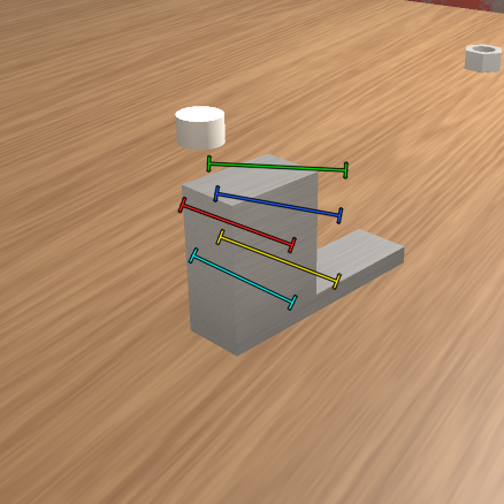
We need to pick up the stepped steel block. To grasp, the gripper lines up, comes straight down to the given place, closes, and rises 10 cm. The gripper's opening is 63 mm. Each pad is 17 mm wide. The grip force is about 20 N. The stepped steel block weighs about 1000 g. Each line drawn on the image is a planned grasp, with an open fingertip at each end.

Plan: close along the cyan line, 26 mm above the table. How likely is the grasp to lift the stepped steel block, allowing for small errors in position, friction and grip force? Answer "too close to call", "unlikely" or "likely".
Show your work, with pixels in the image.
Open fingertips: [193, 255] and [292, 302]
Way in: clear.
The fingers overlap it by 46 mm from their tips.
Width at the pads: 30 mm
Once gripped, the pads press on it head-on.
Weight: about 1000 g
Center of mass: [267, 255], 17 mm horizontally from the middle of where it's gripped
The pads can hold that.
Answer: likely
